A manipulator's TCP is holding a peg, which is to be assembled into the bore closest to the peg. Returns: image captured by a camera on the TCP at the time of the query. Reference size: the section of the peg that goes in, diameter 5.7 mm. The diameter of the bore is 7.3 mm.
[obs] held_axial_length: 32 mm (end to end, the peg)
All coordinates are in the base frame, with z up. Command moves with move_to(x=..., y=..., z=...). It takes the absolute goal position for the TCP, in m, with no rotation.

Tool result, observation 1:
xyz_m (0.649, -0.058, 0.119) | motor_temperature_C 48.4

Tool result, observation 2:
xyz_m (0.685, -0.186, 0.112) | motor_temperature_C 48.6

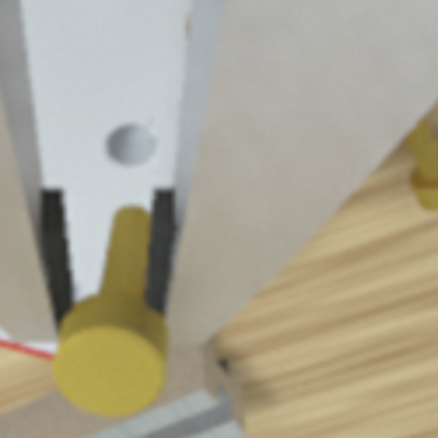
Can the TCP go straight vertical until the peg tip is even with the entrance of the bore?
move_to(x=0.685, y=-0.186, z=0.094)

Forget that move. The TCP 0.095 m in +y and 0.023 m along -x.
move_to(x=0.662, y=-0.091, z=0.112)
